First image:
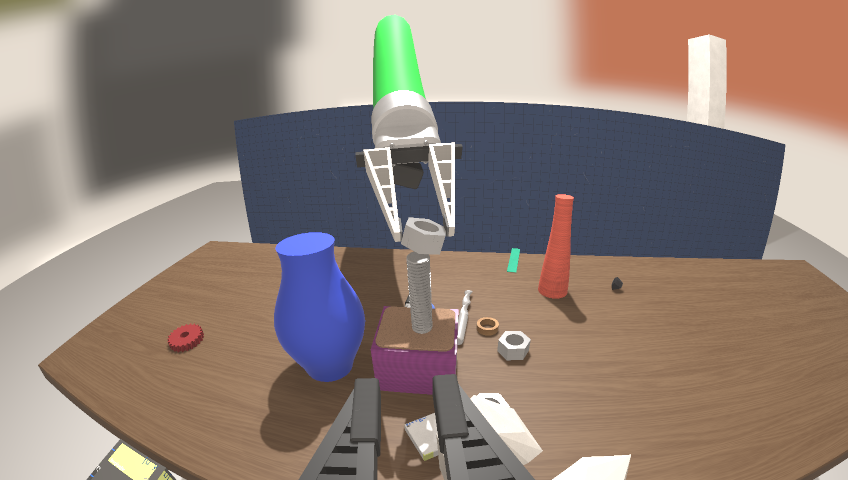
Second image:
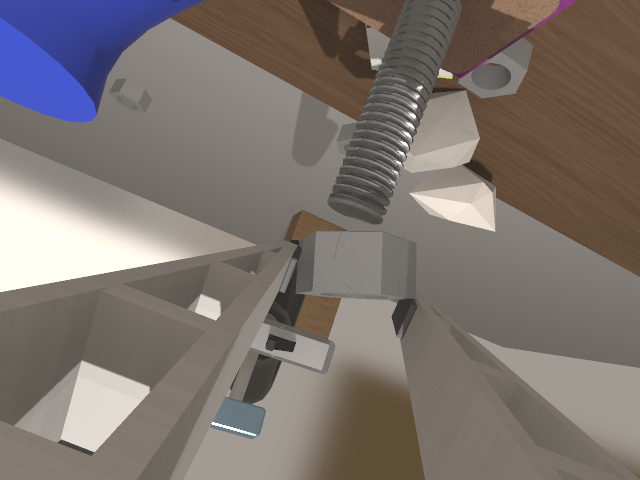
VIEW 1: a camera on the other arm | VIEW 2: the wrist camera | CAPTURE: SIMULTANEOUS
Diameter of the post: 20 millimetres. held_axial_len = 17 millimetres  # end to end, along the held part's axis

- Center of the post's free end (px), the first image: (418, 256)
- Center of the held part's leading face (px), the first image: (421, 245)
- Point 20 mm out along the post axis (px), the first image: (416, 235)
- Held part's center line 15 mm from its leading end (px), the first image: (425, 228)
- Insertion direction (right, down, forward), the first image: [0.04, 0.87, 0.49]
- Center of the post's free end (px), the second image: (354, 213)
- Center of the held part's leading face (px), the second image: (356, 241)
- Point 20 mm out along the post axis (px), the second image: (332, 271)
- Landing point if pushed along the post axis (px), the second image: (365, 216)
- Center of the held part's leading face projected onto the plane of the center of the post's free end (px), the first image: (421, 254)
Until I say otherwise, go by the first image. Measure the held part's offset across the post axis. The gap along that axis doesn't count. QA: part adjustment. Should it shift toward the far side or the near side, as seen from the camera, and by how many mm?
Near side, 3 mm
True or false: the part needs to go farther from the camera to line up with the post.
False
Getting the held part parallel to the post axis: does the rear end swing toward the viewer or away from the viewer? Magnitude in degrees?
Toward, 6°
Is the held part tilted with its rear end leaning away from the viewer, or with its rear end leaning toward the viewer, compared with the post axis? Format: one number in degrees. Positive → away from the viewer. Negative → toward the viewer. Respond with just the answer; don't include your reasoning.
6
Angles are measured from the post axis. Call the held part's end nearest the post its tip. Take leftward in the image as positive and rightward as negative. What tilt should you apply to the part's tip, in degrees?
-17°
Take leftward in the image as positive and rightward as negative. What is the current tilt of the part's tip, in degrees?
17°
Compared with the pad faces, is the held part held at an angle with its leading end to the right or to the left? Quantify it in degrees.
Left, 18°
